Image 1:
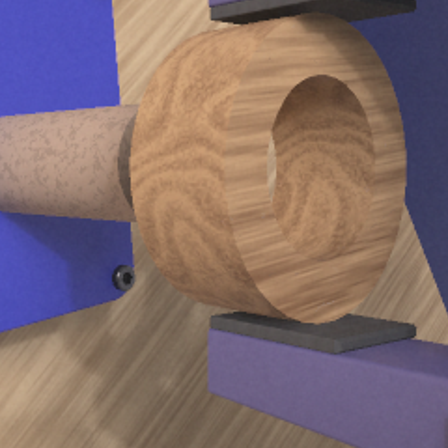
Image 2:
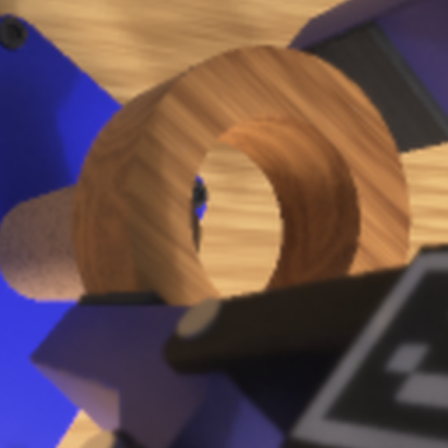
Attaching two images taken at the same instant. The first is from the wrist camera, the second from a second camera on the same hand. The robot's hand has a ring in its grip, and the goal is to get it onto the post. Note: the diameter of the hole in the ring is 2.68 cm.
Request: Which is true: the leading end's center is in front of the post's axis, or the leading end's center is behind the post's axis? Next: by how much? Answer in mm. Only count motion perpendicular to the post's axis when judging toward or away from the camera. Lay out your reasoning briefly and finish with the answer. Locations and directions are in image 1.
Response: Image 1: leading end at [225, 167], post at [161, 163]
Image 2: leading end at [207, 229], post at [143, 231]
Let g be the gap along the axis, d the offset away from image 1's camera, and s the offset downward in image 1
s ≈ 0.9 mm
In image 1 it looks 9.8 mm out along the axis: 0.76 g + 0.65 d = 9.8
In image 2 it looks 9.3 mm out along the axis: 0.5 g - 0.52 d + 0.69 s = 9.3
Solving: g = 14.9 mm, d = -2.4 mm
=> 2.4 mm in front
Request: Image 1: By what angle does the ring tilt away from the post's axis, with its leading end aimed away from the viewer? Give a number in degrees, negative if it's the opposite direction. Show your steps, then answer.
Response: If it were straight, the ring would be seen about 54° from end-on
It's seen about 54° from end-on
Its back end leans 54 - 54 = 0°
=> 0
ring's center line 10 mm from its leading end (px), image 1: [284, 167]
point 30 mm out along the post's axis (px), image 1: [328, 161]
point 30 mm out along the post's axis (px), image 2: [260, 210]
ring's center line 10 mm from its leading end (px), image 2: [250, 222]
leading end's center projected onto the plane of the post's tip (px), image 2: [155, 237]
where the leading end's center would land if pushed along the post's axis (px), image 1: [152, 167]
